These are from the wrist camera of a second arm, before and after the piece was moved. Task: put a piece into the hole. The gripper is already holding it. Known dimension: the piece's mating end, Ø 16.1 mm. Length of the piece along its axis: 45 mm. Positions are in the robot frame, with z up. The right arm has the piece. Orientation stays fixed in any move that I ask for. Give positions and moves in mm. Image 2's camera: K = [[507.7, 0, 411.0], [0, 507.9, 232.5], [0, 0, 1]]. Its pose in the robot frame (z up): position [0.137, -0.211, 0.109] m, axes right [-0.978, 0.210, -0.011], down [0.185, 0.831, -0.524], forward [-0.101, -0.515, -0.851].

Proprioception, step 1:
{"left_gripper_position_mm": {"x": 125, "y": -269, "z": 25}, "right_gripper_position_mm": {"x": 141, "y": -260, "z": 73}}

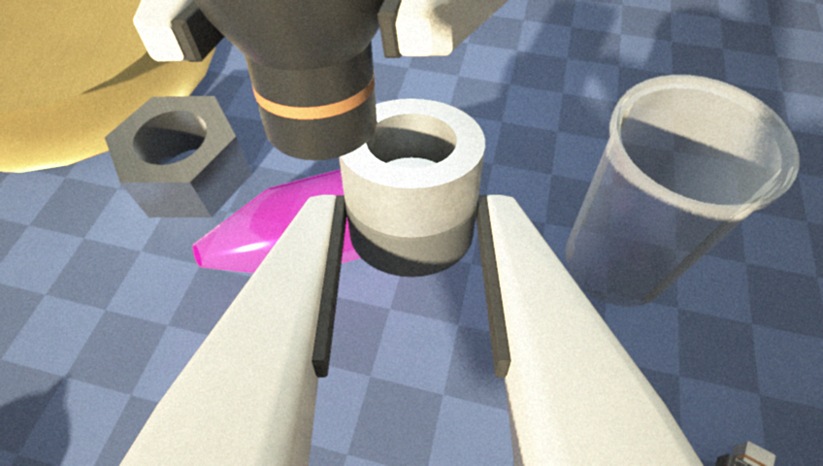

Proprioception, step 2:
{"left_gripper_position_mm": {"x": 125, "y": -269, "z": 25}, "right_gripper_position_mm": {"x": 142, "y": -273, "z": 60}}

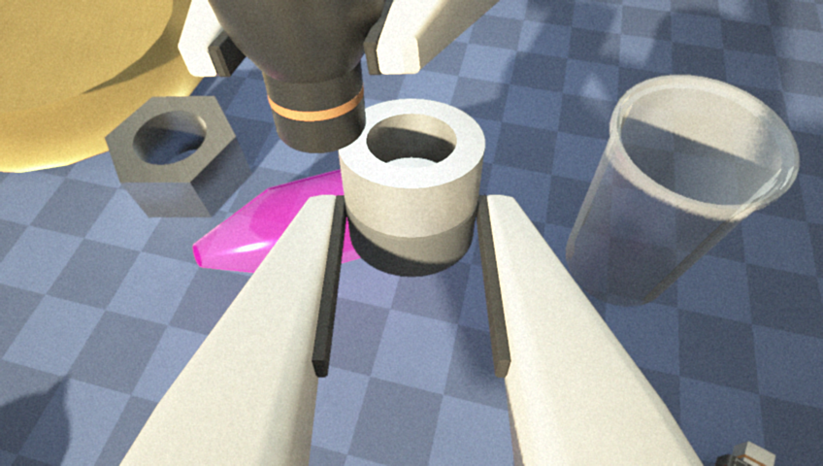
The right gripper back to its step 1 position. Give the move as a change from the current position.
{"x": -1, "y": 13, "z": 13}
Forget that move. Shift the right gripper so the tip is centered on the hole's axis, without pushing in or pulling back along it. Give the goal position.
{"x": 127, "y": -267, "z": 60}
